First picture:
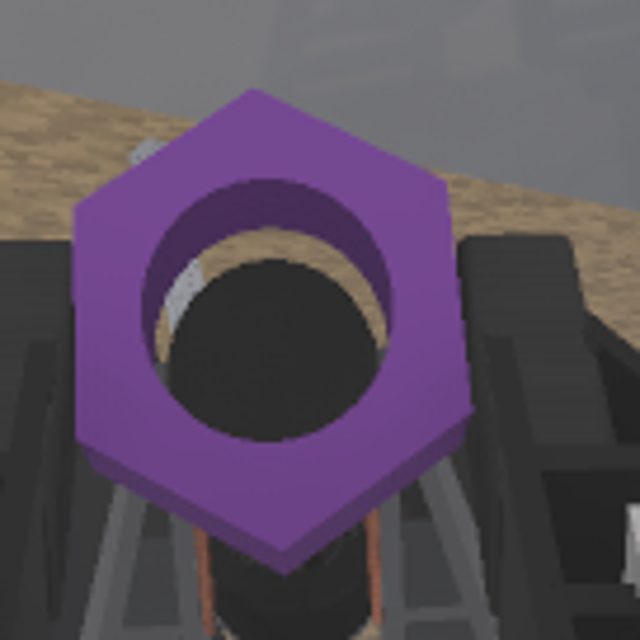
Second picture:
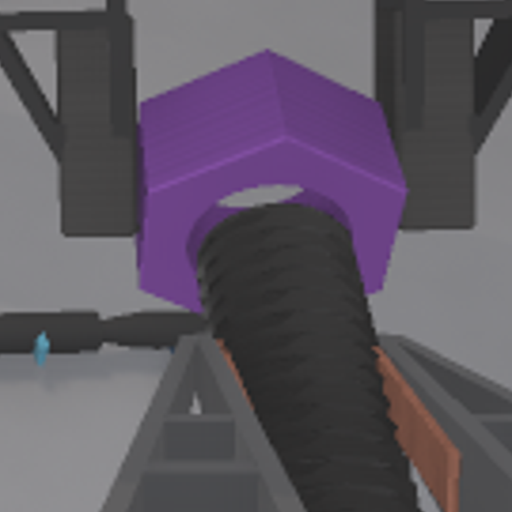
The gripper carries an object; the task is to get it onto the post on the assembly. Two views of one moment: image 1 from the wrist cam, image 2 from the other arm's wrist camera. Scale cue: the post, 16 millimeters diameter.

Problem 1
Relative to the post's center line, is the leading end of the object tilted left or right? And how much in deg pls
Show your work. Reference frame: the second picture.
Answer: Leading end at (269, 244)
10 mm back along its center line: (256, 176)
If it were straight, that would be at (256, 176)
The difference has a component of 0.2 px right
At about 9.4 px/mm, that's 0.2 / 9.4 = 0.0 mm
Its rear end leans asin(0.0 / 10) = 0° that way
Answer: 0°
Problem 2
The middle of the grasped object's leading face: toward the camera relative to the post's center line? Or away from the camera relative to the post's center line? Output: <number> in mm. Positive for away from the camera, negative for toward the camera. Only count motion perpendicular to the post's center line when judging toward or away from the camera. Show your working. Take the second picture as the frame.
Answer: Leading end at (269, 244), post at (272, 253)
Gap along the axis ≈ 2.1 mm
Pushed straight on, it lands at (272, 259)
Its miss has a component of 5.4 px away from the camera
Scale that way ≈ 6.68 px/mm
Offset = 5.4 / 6.68 = 0.8 mm
Answer: +0.8
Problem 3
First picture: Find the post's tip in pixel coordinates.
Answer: (272, 366)
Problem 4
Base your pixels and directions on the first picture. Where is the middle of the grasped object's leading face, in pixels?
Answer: (271, 348)
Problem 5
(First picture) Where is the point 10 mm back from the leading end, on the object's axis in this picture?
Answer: (268, 317)
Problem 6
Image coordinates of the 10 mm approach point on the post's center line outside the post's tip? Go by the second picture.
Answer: (259, 184)
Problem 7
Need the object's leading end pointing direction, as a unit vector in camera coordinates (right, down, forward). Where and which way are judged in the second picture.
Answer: [0.00, 0.64, -0.77]
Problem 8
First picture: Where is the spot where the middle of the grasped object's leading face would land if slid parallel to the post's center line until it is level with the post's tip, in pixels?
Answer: (271, 354)
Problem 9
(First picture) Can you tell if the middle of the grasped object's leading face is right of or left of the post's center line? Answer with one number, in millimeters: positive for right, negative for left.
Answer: 0.0
